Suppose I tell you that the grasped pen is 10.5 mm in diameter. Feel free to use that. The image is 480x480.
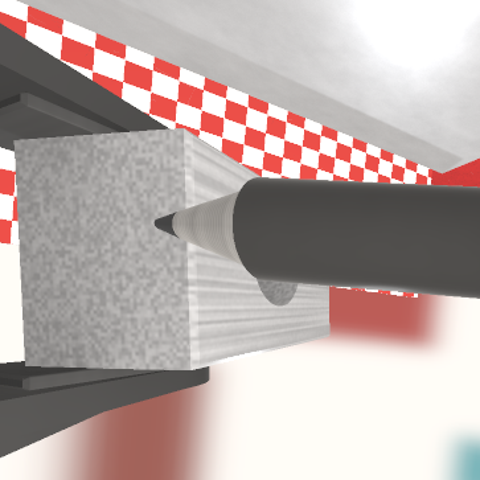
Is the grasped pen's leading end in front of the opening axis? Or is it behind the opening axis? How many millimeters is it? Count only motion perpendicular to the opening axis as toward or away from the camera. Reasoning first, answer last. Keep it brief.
Leading end at (158, 223), opening at (279, 264)
Gap along the axis ≈ 0.9 mm
Pushed straight in, it lands at (150, 224)
Its miss has a component of 114.3 px toward the viewer
Scale that way ≈ 4.48 px/mm
Offset = 114.3 / 4.48 = 25.5 mm
So: in front, 25.5 mm
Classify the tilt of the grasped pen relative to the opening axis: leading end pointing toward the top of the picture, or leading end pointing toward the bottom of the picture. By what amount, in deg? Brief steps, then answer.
Leading end at (158, 223)
30 mm back along its center line: (429, 241)
If it were straight, that would be at (430, 214)
The difference has a component of 27.4 px toward the bottom of the picture
At about 10.42 px/mm, that's 27.4 / 10.42 = 2.6 mm
Its tail end leans asin(2.6 / 30) = 5° that way, so its leading end points toward the top of the picture
So: up, 5 deg
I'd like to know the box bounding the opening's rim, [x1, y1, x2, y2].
[253, 221, 299, 305]
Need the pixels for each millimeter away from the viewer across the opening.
2.9
